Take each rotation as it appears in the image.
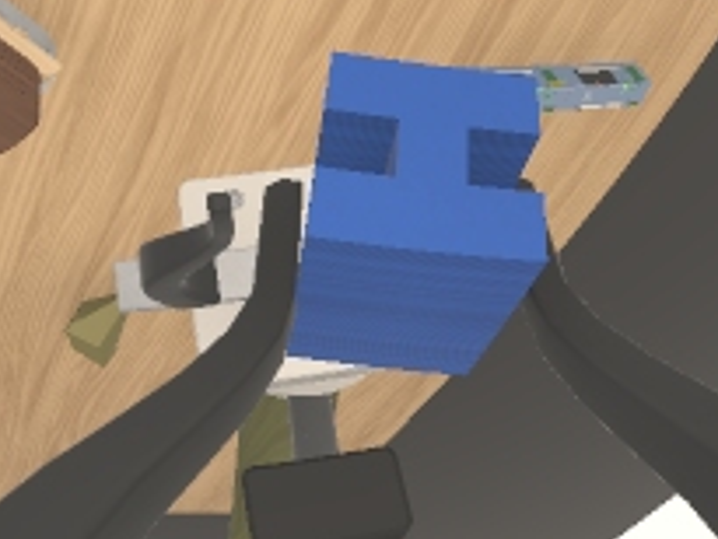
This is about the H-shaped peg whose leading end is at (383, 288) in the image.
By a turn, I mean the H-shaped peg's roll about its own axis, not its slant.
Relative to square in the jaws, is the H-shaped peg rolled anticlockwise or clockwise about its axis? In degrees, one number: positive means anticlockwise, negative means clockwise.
-6.0
